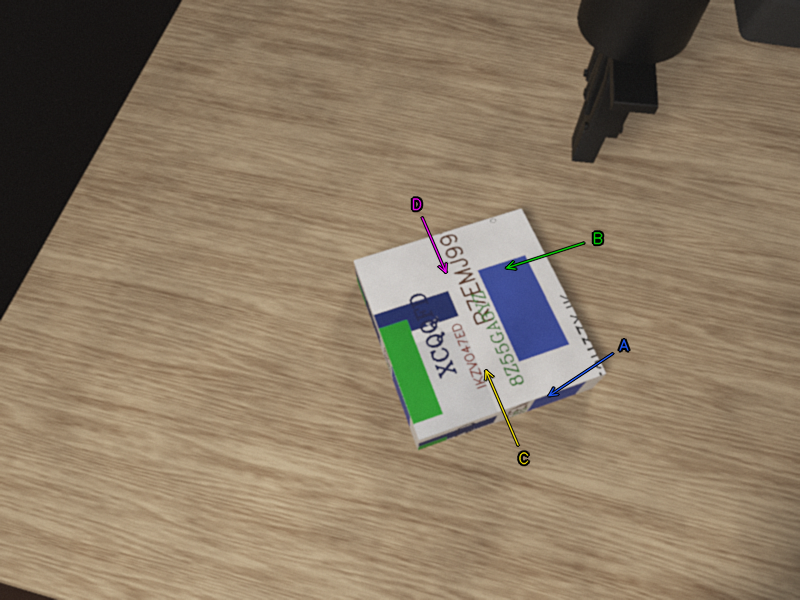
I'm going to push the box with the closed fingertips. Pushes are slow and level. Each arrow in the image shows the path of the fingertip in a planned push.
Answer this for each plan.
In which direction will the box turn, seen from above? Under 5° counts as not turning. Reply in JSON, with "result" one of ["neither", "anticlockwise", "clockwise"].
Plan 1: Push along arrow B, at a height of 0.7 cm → {"result": "anticlockwise"}
